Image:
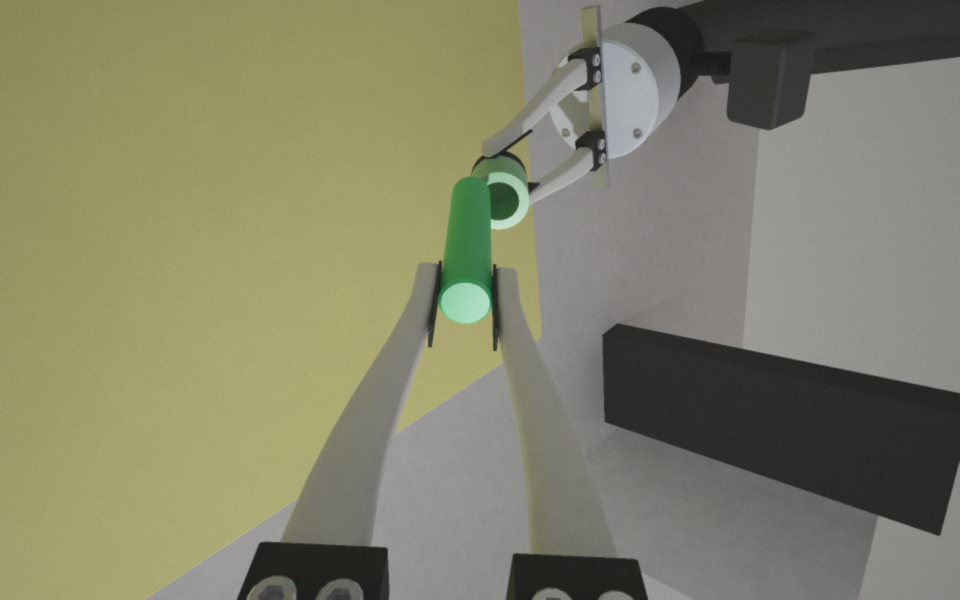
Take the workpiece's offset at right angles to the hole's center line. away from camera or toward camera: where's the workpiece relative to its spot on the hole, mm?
toward camera, 5 mm
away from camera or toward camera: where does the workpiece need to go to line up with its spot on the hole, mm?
away from camera, 5 mm
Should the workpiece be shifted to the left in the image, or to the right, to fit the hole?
It should be shifted to the right.
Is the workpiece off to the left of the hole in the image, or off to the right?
It's off to the left.
